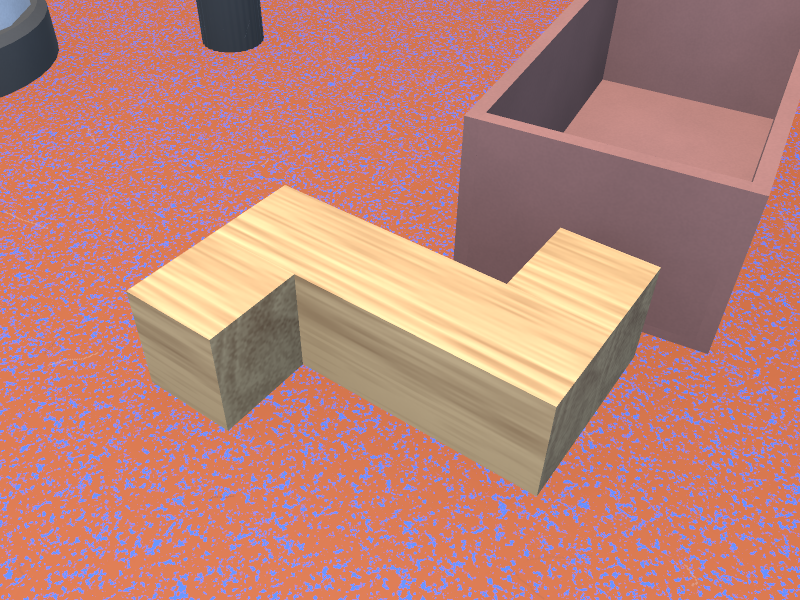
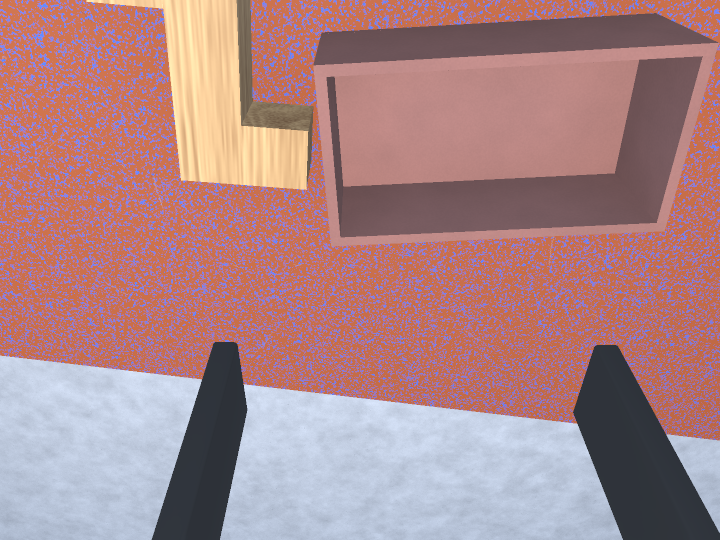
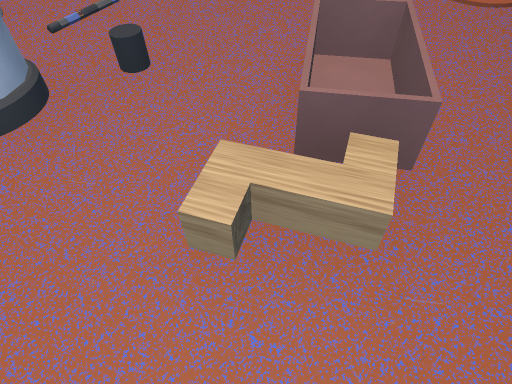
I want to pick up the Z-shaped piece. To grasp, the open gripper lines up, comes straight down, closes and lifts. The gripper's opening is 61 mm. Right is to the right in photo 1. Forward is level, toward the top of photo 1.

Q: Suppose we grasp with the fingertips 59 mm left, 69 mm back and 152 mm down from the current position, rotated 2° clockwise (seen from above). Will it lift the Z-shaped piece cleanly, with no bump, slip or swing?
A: No.
